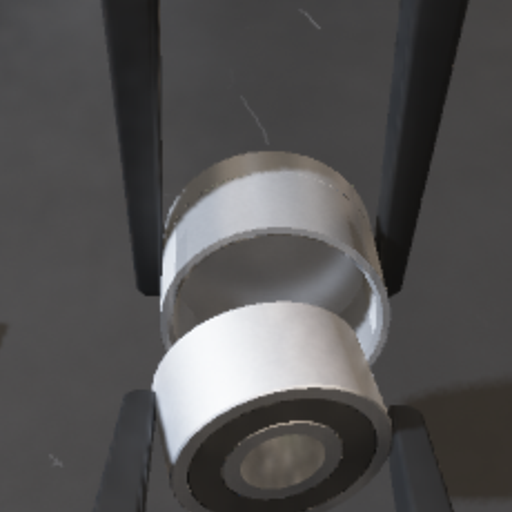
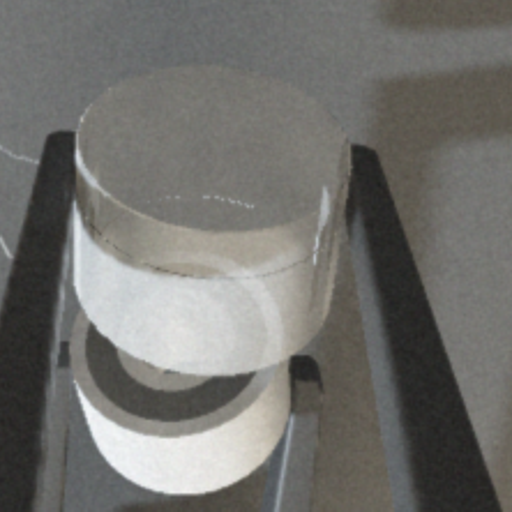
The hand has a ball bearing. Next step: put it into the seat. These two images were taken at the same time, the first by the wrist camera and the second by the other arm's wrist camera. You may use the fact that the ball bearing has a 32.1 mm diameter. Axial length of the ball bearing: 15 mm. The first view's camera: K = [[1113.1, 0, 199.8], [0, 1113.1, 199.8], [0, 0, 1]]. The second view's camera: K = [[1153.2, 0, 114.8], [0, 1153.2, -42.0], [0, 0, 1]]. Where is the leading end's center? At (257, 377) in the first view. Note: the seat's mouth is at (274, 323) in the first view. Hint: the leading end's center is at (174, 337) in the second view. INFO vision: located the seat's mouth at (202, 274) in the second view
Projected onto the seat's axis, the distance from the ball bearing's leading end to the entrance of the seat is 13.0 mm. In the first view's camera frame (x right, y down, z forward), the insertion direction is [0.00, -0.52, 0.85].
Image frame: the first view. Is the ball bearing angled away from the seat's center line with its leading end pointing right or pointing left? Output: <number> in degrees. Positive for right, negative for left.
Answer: -10
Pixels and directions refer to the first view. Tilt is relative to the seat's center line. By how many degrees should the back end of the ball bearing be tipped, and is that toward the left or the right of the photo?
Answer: 10°, toward the left.
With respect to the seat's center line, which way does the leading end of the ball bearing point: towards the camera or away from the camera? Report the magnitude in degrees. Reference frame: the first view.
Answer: towards, 10°
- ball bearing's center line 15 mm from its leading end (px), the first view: (282, 459)
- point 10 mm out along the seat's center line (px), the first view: (278, 364)
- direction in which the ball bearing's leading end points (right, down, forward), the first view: [-0.19, -0.64, 0.74]
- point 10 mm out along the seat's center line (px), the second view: (198, 325)
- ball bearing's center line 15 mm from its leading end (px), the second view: (188, 393)
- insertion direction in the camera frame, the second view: [0.03, -0.88, -0.47]
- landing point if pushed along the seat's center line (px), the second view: (179, 272)
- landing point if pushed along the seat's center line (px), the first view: (254, 324)
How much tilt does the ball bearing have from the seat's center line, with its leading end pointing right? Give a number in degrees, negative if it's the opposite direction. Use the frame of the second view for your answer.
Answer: -10
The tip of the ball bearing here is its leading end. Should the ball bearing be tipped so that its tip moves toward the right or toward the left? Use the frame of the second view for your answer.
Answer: Its tip should move toward the right.
